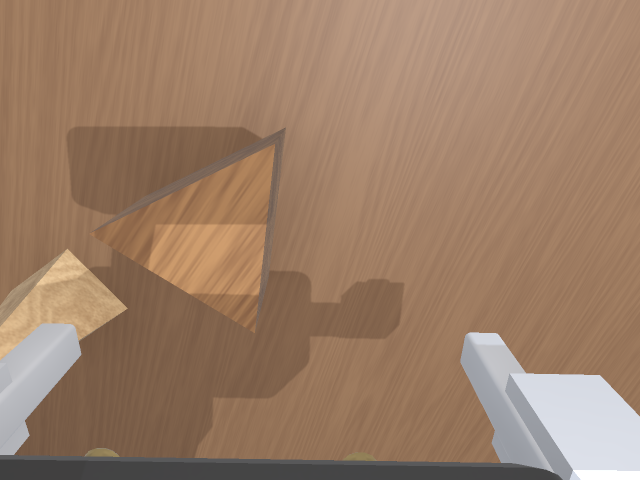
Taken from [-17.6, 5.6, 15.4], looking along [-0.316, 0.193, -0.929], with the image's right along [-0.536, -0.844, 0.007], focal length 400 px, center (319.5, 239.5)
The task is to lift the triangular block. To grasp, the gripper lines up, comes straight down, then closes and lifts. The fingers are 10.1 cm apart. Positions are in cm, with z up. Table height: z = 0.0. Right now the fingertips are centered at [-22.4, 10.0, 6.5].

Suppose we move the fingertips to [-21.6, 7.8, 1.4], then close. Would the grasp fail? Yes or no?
Yes

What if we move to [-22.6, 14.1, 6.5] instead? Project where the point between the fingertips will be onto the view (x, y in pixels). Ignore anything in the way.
[160, 411]

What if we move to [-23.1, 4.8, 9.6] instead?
[524, 343]

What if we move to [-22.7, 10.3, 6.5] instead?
[269, 354]

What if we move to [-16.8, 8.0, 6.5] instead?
[202, 114]

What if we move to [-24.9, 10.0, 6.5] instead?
[325, 403]

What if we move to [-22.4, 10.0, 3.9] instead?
[280, 293]
